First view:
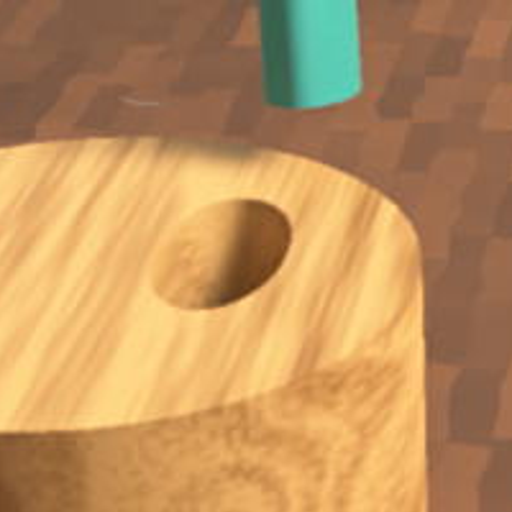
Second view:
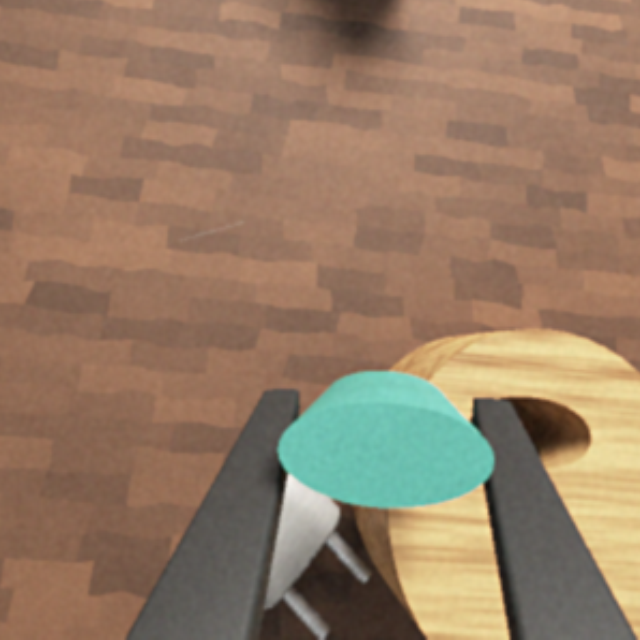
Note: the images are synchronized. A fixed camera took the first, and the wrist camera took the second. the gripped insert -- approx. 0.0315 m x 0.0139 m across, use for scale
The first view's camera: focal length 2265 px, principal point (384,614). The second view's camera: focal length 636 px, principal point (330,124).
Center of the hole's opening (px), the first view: (221,251)
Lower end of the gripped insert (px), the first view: (313,93)
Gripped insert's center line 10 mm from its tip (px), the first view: (308,24)
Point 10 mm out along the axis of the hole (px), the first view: (216,182)
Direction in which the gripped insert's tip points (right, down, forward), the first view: [0.06, 0.94, 0.35]
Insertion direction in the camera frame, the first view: [0.03, 0.83, 0.56]
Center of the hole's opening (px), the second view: (530,432)
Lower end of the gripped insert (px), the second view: (384,399)
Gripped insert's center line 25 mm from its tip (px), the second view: (384,410)
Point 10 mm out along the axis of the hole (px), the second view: (547,436)
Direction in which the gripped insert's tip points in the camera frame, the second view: [0.08, 0.31, 0.95]
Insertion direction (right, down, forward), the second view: [-0.15, 0.34, 0.93]
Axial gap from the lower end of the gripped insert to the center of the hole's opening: 0.0062 m
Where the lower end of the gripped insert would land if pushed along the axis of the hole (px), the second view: (379,398)
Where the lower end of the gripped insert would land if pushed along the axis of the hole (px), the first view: (315,132)
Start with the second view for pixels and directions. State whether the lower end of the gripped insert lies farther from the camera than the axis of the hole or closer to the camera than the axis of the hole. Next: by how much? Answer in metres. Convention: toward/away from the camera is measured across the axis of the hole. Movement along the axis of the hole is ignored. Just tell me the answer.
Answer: 0.0432 m closer
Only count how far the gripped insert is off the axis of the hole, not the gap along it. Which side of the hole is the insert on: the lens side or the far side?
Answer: the lens side
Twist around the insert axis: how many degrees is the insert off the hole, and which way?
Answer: 3°, counterclockwise
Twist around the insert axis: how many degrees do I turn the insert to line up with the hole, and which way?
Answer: 3°, clockwise
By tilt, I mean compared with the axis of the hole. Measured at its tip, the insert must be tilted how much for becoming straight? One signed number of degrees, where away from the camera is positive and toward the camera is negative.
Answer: -12°
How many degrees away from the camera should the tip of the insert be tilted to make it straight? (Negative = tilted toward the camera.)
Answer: -12°
